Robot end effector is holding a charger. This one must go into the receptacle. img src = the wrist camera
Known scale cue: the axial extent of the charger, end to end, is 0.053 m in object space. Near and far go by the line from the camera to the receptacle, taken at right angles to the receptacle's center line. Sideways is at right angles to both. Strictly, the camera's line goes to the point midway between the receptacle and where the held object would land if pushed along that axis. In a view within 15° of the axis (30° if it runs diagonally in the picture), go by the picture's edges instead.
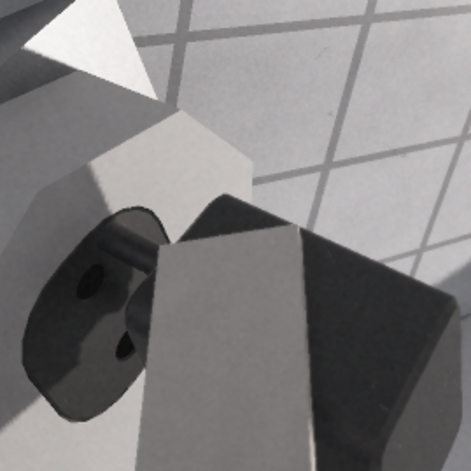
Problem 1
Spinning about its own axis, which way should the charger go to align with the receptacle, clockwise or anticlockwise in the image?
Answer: It should go anticlockwise.
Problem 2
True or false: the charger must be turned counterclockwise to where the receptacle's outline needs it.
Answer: True
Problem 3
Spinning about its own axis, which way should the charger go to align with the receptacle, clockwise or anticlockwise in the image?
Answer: It should go anticlockwise.
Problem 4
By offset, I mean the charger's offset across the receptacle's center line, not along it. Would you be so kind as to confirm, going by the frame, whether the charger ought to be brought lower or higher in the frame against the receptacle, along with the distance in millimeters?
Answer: Lower, 6.1 mm
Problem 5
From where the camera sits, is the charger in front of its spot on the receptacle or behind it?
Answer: in front
